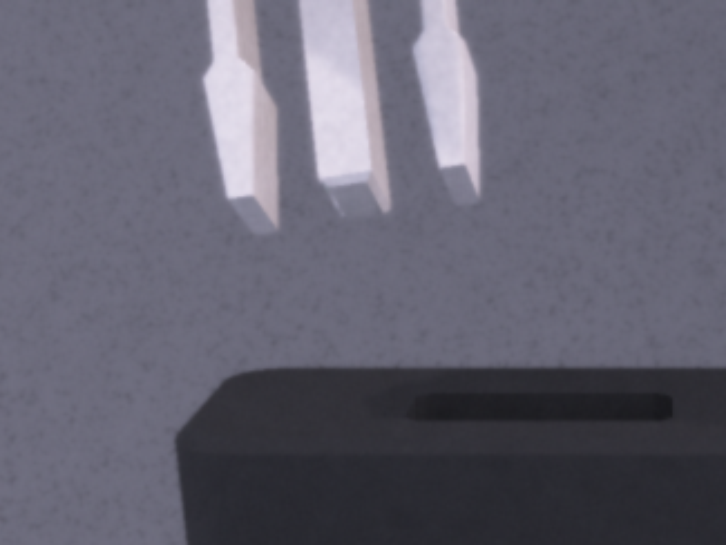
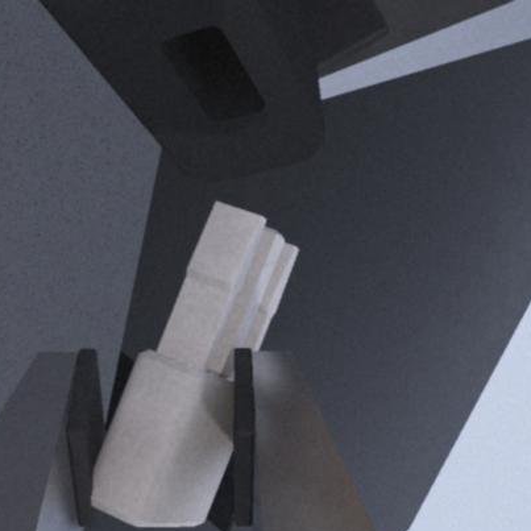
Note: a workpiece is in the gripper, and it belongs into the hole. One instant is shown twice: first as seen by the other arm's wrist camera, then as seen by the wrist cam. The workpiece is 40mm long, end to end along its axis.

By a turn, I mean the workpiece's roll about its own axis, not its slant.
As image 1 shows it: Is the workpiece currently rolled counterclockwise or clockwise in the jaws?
clockwise

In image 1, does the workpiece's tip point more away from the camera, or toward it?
toward

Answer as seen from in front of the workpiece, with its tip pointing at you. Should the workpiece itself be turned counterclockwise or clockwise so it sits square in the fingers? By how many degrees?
22° counterclockwise
